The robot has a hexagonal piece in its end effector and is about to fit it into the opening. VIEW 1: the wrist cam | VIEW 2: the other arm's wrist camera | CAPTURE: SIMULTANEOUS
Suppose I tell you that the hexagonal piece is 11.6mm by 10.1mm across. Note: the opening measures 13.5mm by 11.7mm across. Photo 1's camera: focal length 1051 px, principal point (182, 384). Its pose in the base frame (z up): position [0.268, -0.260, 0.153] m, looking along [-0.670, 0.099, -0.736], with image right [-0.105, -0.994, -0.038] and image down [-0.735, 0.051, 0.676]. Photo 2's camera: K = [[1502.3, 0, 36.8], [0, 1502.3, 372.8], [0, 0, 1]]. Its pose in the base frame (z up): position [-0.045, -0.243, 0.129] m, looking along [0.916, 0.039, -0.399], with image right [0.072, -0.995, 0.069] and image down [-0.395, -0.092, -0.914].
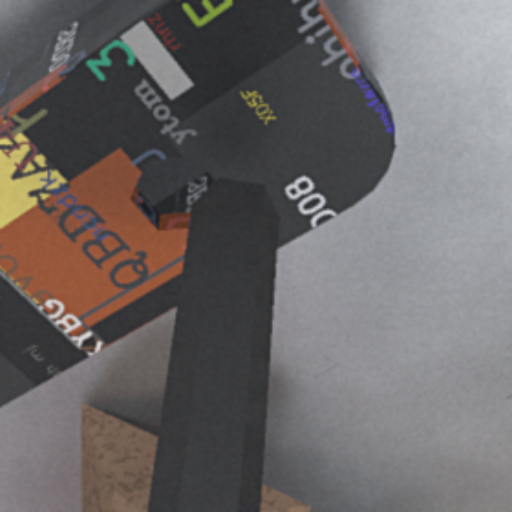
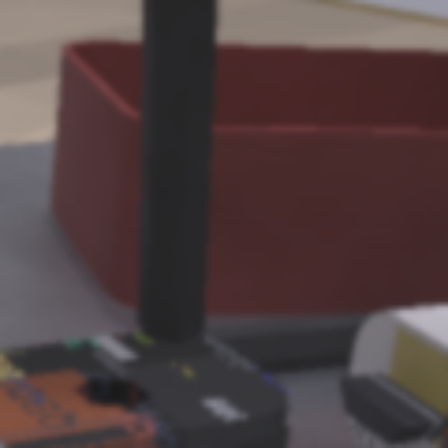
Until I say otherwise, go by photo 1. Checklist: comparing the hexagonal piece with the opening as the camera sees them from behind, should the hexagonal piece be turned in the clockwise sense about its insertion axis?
No
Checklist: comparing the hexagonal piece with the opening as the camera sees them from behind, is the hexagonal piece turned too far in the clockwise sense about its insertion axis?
Yes
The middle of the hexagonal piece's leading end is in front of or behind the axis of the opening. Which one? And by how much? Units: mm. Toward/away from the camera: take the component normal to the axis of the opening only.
5.0 mm in front
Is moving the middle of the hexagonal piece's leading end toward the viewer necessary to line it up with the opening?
No
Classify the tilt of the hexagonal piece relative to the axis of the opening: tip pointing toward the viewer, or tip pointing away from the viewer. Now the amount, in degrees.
8° toward
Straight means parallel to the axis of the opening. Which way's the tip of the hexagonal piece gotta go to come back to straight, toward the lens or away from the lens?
Away
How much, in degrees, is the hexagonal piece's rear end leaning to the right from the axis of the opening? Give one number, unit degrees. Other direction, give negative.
-3
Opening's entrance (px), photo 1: (176, 194)
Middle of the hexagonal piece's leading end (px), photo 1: (235, 210)
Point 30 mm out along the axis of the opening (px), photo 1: (165, 329)
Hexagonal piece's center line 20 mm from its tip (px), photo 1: (224, 322)
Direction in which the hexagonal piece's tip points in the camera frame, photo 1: [0.10, -0.77, 0.63]
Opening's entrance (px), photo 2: (112, 392)
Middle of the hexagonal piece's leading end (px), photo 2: (170, 327)
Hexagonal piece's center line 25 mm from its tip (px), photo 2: (174, 191)
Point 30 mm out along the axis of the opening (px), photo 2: (128, 224)
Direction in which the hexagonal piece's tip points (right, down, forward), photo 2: [0.02, 0.86, 0.51]
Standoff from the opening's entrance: 11.2 mm
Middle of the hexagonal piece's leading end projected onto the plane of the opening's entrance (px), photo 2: (163, 388)
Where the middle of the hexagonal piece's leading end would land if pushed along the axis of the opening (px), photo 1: (235, 166)
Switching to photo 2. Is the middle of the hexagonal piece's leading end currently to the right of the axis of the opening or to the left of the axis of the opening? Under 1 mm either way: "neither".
Right
